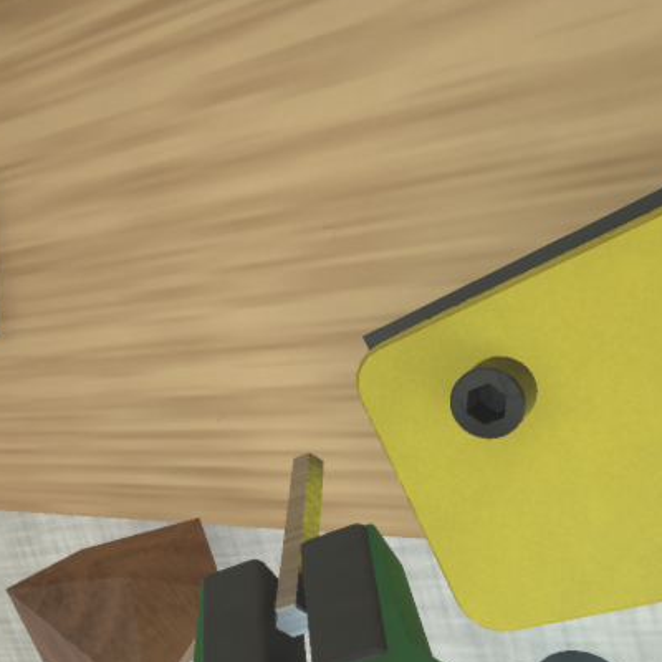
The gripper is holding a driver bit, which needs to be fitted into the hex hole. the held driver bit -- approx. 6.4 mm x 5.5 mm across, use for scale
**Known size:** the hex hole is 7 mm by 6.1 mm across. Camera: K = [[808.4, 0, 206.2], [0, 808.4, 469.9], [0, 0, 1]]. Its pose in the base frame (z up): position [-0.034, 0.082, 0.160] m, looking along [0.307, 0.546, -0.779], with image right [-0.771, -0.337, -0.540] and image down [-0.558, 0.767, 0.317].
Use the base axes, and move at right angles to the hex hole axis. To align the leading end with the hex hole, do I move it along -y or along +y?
-y

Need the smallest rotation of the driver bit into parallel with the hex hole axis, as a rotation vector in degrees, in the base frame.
[0, 26, 0]

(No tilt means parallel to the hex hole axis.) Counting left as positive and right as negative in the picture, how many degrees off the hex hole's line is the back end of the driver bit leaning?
-23°

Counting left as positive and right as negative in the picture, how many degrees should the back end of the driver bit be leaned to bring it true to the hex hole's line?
23°

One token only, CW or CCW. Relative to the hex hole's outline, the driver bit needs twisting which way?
CCW

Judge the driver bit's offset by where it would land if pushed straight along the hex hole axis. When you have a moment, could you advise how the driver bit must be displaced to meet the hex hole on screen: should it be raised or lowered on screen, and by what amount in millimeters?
Raised, 16 mm

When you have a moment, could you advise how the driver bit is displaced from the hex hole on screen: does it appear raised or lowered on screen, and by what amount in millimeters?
Lowered, 16 mm

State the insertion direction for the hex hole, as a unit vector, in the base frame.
[0.00, 0.00, -1.00]

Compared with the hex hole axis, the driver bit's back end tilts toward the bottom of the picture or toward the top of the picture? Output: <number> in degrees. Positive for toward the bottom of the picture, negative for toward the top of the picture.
+10

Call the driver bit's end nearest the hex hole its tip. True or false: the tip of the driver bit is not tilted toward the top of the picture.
False

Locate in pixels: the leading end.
(308, 466)

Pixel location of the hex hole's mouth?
(486, 404)

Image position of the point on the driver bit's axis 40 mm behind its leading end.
(294, 613)

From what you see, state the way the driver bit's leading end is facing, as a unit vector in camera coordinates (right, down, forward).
[0.15, -0.52, 0.84]

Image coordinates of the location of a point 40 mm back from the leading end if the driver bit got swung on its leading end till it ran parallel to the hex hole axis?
(185, 552)

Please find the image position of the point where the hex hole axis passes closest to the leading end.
(481, 408)

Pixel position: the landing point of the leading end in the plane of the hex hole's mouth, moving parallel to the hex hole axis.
(314, 461)
